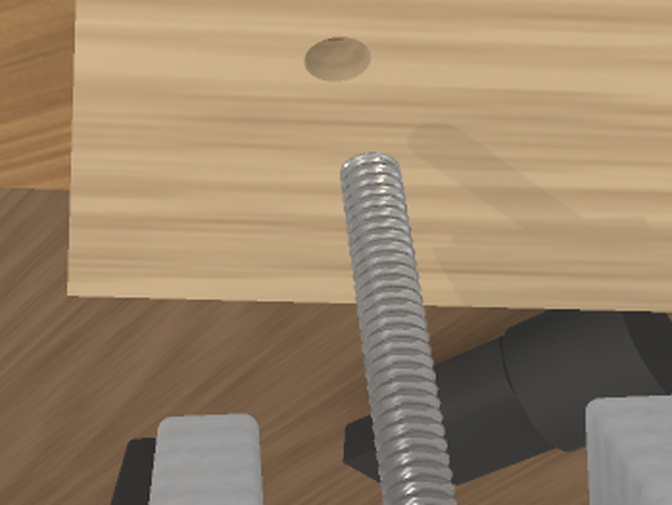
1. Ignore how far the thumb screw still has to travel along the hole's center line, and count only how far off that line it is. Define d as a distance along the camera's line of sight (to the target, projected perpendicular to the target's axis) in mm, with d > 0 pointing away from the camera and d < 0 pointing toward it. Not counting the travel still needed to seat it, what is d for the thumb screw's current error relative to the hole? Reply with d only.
3.6
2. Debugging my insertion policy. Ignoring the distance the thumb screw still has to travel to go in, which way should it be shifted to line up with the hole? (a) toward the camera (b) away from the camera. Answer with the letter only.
a
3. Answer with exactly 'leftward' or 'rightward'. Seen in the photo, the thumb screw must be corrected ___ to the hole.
leftward
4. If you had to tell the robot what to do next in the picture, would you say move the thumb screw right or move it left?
I'd say move it left.
